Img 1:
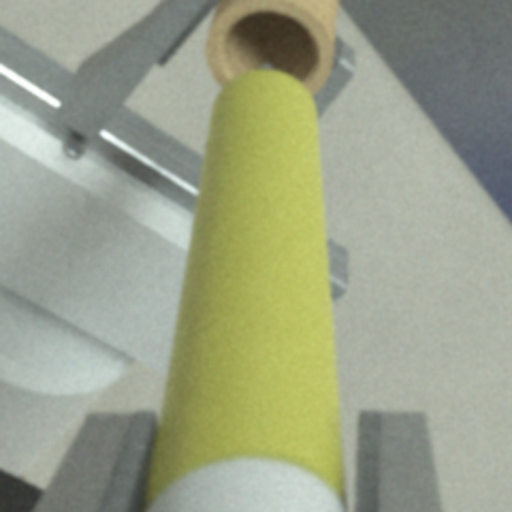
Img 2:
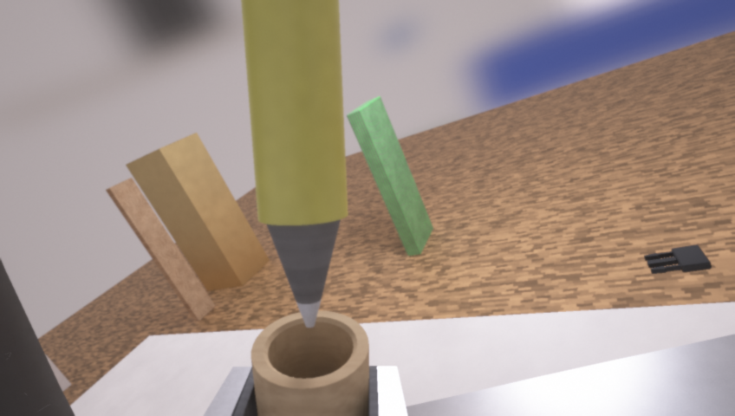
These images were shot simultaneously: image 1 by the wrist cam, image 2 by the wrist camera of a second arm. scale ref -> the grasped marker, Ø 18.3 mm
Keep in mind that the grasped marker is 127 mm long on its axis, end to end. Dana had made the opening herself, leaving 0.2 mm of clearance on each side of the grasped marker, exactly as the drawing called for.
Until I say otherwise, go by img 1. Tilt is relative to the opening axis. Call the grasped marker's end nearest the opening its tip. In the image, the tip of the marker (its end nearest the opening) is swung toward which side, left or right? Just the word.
left
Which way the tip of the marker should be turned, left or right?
It should be turned to the right.
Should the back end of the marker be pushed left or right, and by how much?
Left, 3°
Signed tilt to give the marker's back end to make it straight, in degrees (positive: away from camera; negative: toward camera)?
+11°
